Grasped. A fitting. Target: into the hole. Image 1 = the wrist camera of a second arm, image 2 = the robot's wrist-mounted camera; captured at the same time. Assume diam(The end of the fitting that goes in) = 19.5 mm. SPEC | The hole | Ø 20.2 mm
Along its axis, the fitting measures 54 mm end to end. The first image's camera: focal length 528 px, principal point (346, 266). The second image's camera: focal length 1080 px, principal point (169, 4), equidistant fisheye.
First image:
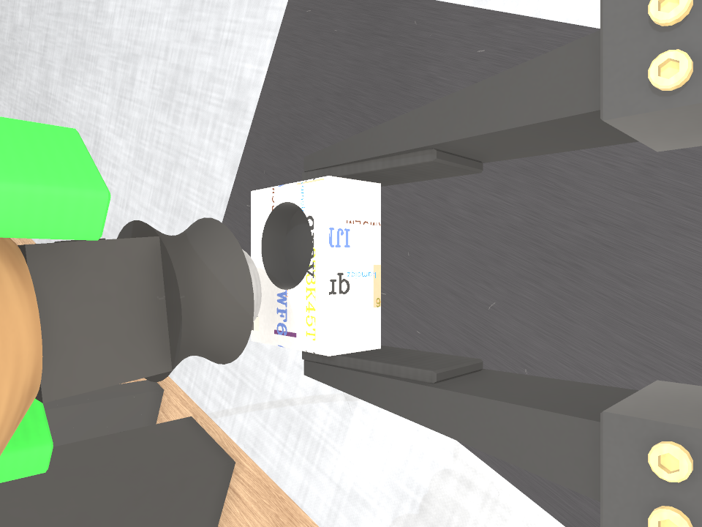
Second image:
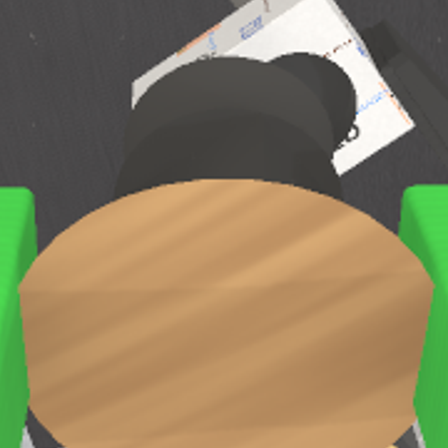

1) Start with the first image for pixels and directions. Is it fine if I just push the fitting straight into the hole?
Not yet. Tilt the fitting's rear end 6° up in the image and 3° away from the camera, pivoting on its tip. Move the fitting 9.5 mm up in the image and 7.4 mm toward the camera. Then slide it straight in.
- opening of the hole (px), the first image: (285, 245)
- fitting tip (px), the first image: (237, 287)
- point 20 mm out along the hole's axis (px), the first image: (205, 243)
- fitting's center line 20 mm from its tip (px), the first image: (154, 299)
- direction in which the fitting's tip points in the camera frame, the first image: [0.71, -0.10, 0.70]
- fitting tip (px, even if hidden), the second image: (228, 127)
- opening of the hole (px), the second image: (298, 108)
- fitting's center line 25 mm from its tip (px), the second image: (228, 218)
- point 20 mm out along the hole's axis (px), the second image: (312, 162)
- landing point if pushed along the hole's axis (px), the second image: (226, 107)
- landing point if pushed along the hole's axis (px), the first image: (267, 286)
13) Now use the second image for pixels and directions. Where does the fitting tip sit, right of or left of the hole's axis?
left
